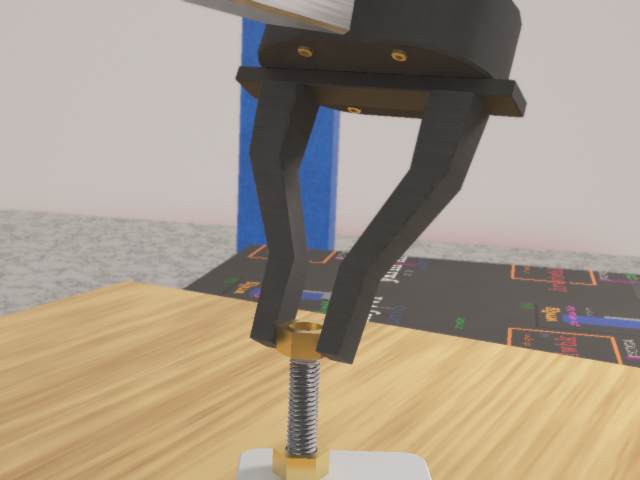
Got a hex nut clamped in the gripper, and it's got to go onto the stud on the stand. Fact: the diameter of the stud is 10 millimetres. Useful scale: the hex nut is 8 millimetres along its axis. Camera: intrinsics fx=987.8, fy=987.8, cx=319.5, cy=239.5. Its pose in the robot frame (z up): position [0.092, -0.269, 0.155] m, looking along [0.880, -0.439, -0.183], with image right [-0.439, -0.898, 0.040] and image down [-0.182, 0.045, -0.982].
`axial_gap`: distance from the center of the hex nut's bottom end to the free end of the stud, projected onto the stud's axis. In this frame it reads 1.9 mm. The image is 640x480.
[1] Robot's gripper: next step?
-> It's lined up and straight, so guide it straight on.
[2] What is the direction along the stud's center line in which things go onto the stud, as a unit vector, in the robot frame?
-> [0.00, 0.00, -1.00]
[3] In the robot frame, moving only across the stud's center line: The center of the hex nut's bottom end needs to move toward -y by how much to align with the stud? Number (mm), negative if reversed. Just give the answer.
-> 0
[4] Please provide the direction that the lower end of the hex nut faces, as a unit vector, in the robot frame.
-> [-0.01, 0.00, -1.00]
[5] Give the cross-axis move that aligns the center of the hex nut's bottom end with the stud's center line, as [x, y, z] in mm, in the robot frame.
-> [0.2, 0.0, 0.0]
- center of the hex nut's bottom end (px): (305, 352)
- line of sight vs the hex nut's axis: 74°
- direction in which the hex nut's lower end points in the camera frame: [-0.04, 0.98, 0.17]
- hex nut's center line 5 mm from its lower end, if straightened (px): (305, 337)
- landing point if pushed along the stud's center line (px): (305, 358)
